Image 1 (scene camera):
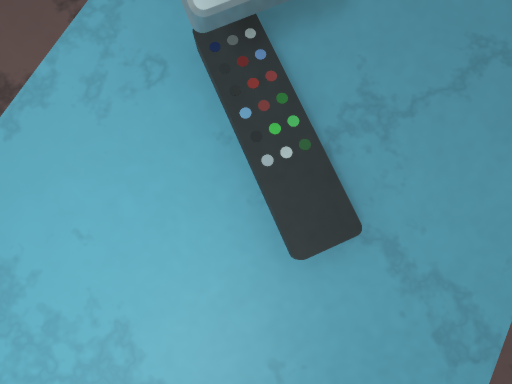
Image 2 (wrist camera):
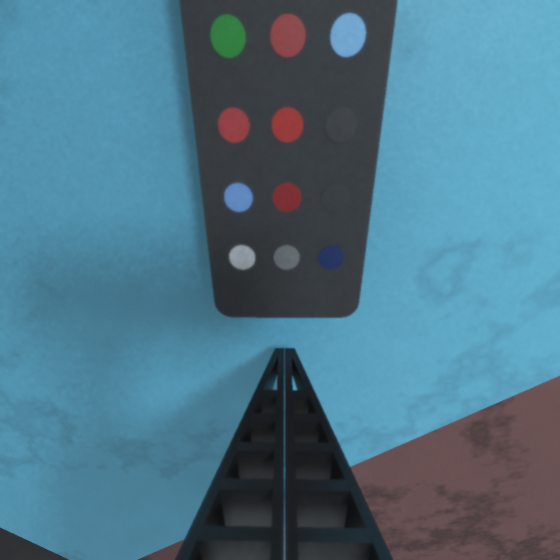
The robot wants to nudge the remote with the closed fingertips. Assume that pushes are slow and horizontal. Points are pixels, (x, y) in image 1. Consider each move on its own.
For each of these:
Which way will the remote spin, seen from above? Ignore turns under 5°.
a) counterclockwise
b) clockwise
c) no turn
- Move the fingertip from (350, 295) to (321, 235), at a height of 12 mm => c
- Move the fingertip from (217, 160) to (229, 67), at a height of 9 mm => b
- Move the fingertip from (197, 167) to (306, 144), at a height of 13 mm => a
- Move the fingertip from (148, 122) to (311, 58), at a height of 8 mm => b
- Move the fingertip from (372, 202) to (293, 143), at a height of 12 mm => b
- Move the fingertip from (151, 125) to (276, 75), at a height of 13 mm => b
